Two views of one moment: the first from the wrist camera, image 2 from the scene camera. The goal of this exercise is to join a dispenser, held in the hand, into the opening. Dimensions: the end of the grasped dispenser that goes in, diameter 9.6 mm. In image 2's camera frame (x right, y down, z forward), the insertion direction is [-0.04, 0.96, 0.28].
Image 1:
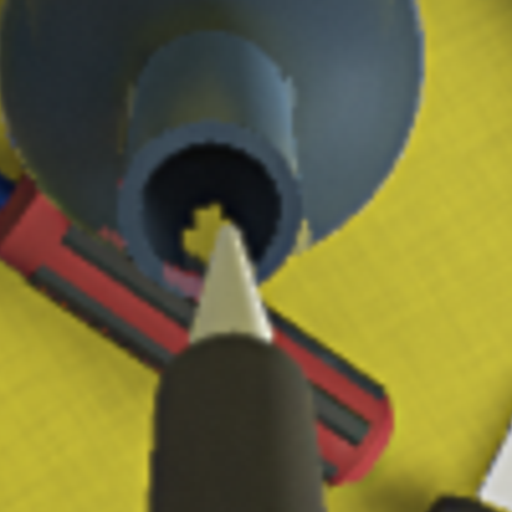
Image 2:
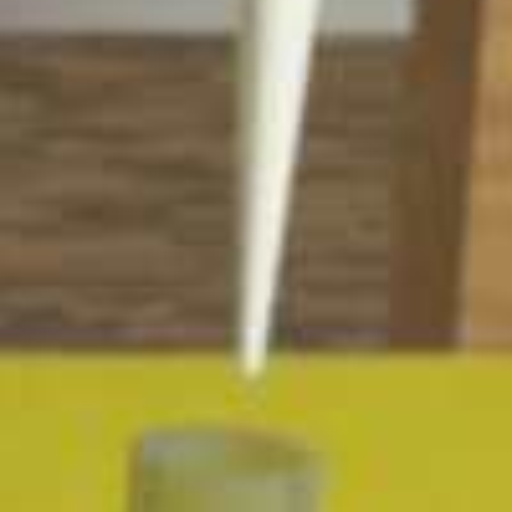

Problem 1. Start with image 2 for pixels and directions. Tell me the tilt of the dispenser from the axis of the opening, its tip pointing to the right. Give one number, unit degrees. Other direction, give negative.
0

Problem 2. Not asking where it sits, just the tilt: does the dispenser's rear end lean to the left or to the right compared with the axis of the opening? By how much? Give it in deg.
0°

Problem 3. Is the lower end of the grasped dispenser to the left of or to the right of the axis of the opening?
Right

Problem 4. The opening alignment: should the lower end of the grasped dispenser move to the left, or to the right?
Left

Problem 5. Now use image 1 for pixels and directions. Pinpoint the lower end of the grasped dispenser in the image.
x=227, y=234

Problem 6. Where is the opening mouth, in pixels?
x=210, y=211

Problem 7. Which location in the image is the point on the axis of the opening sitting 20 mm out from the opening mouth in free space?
x=210, y=262

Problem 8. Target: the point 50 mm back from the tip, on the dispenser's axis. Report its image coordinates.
x=232, y=393

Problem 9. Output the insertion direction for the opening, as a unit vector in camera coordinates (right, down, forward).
[-0.02, -0.19, 0.98]

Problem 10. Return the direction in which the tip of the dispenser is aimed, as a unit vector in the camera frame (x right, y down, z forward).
[-0.02, -0.19, 0.98]

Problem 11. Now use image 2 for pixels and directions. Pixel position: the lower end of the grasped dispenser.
x=248, y=368

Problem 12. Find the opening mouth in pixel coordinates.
x=225, y=452

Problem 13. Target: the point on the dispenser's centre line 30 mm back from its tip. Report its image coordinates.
x=268, y=90

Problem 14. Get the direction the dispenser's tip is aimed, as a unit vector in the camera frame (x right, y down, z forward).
[-0.04, 0.96, 0.28]

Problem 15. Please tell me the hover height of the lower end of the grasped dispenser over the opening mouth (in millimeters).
10 mm

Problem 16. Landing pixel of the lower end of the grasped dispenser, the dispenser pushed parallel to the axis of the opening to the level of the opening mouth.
x=241, y=454

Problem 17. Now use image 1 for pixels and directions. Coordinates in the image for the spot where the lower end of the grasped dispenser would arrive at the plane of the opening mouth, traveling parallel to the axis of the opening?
x=226, y=211
